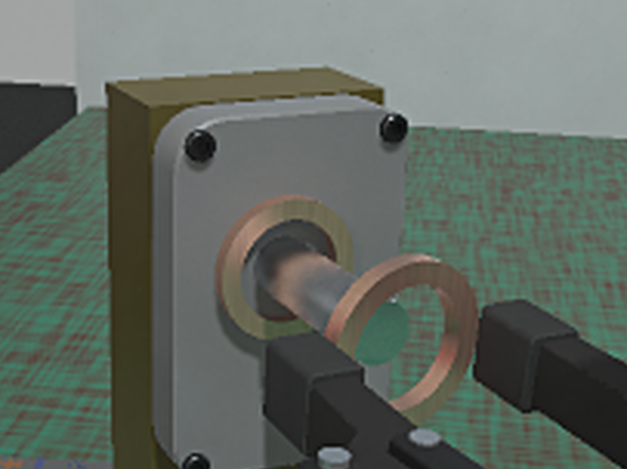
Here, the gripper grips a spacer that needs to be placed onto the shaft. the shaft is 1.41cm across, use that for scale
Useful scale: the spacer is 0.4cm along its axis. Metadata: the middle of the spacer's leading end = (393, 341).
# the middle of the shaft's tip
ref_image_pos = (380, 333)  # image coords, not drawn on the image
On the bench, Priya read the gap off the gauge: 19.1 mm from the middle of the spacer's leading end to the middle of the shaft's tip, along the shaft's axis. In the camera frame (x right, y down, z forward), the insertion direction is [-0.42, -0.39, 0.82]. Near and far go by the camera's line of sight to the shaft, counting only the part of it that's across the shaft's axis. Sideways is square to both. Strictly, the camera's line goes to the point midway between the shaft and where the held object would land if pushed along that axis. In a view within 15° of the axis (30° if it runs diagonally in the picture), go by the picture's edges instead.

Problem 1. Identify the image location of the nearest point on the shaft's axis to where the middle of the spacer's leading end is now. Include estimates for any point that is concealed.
(432, 369)

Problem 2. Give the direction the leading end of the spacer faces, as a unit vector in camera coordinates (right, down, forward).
[-0.52, -0.37, 0.77]

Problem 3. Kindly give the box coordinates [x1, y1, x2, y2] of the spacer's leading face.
[318, 253, 463, 425]

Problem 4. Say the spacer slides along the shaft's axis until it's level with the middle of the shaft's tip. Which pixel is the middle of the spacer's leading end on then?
(341, 306)

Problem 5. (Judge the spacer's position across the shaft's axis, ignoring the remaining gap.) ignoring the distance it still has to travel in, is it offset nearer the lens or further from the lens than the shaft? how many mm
nearer the lens, 11.7 mm

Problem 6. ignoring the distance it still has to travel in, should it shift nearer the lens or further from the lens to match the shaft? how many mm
further from the lens, 11.7 mm

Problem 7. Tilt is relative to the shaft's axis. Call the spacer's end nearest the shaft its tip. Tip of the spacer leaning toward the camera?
Yes

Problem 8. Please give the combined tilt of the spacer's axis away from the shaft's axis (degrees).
7 degrees
